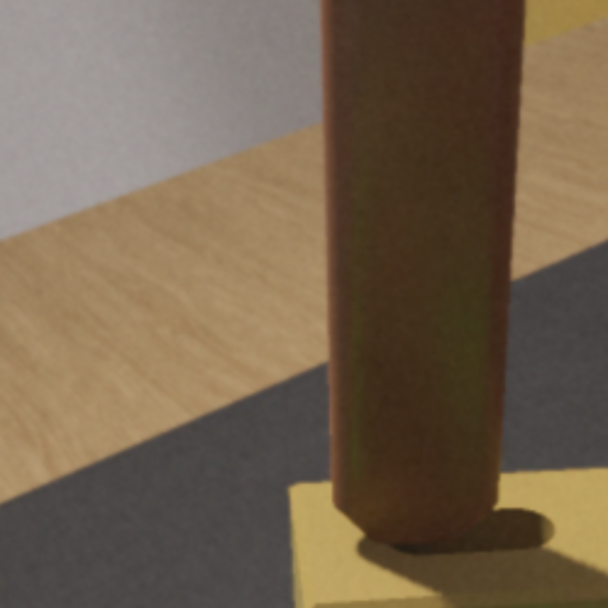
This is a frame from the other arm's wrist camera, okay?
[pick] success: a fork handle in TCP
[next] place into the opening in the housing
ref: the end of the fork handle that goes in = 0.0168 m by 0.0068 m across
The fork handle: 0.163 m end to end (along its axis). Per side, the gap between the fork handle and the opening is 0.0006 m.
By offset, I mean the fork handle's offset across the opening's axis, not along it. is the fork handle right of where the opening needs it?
no

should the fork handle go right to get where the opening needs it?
yes

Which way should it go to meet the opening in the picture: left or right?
Right

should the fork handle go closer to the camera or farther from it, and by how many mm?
farther from the camera, 1.2 mm

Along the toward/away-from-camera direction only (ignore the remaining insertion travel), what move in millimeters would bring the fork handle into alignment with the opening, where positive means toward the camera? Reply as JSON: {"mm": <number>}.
{"mm": -1.2}

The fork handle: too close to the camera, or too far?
Too close

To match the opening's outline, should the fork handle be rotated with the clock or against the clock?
against
